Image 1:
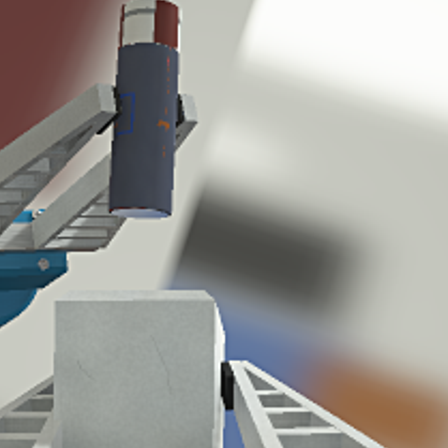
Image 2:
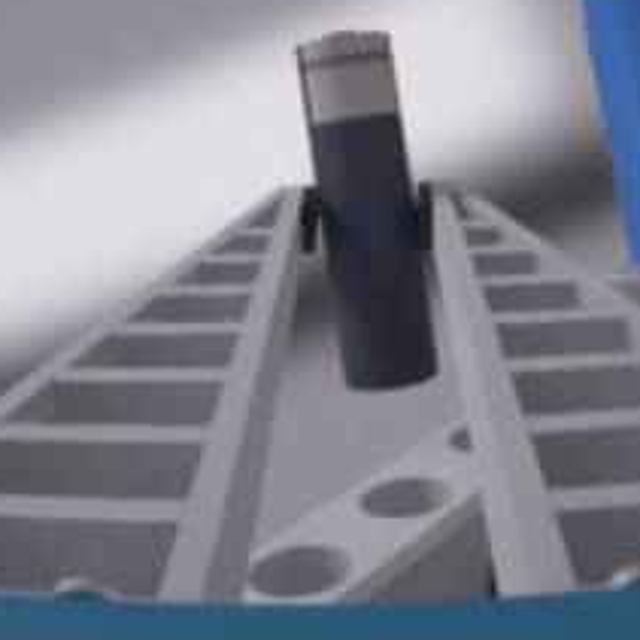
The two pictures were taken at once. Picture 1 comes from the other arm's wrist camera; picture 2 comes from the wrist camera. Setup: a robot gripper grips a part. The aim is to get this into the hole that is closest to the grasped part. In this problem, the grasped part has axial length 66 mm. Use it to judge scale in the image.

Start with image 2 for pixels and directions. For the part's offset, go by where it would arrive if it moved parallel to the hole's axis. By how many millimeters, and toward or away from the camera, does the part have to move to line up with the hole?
10.0 mm away from the camera.
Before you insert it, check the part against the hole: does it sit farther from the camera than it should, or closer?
Closer
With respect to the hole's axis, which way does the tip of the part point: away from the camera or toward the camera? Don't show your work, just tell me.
Toward
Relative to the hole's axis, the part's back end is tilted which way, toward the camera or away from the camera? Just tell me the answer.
Away
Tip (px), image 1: (139, 214)
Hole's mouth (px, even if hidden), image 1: (159, 312)
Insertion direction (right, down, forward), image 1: [-0.01, 1.00, 0.00]
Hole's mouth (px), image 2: (407, 495)
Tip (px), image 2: (392, 379)
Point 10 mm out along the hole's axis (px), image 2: (400, 452)
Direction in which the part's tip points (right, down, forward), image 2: [0.15, 0.99, 0.04]
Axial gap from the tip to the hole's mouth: 29.2 mm
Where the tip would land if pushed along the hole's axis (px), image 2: (413, 515)
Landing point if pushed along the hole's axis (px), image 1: (138, 315)
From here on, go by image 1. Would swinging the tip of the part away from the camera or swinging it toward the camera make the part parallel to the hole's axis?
Toward
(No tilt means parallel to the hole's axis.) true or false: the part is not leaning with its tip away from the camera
false
